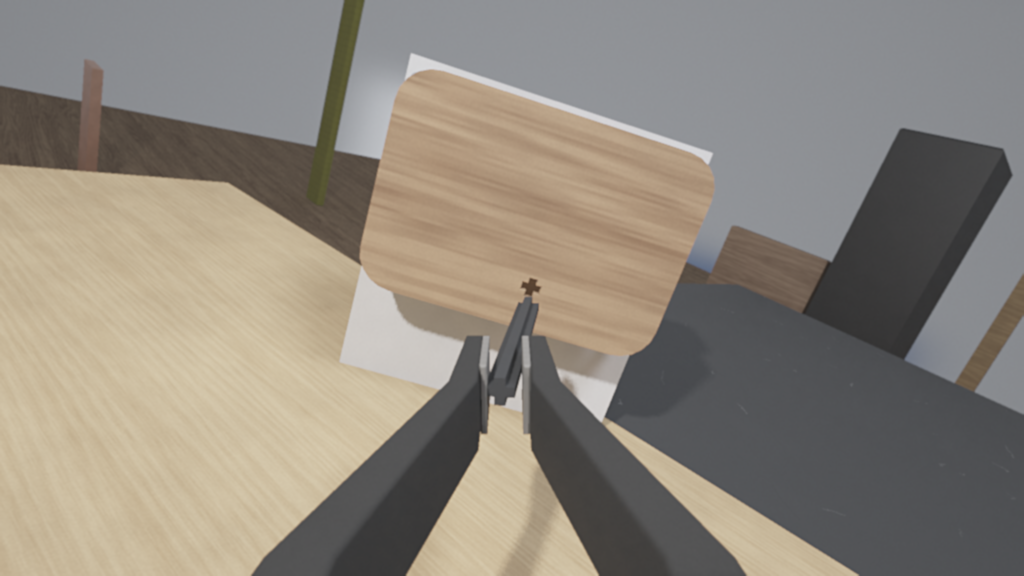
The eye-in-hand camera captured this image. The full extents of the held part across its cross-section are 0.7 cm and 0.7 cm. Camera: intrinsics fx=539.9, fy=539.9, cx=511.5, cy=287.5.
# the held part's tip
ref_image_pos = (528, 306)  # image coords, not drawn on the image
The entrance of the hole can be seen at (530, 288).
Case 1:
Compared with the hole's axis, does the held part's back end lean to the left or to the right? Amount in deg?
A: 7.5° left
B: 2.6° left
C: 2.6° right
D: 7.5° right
A
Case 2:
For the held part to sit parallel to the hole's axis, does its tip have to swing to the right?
no
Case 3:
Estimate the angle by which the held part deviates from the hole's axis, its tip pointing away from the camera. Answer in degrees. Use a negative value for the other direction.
2.3
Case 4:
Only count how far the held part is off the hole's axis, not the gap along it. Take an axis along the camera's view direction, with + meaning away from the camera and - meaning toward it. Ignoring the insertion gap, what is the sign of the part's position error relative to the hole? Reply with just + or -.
-
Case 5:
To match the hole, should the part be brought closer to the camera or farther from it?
Farther
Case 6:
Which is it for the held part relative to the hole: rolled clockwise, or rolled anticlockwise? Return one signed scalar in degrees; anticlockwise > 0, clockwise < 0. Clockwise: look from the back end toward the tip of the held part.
17.3
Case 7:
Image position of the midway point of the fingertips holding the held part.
(505, 367)
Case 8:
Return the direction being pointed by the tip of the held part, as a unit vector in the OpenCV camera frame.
[0.13, -0.28, 0.95]
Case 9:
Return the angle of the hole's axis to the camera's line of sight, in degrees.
18.1°
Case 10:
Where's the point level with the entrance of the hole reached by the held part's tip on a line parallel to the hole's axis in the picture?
(526, 282)
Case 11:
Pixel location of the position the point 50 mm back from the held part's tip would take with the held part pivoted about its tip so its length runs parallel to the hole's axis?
(534, 374)
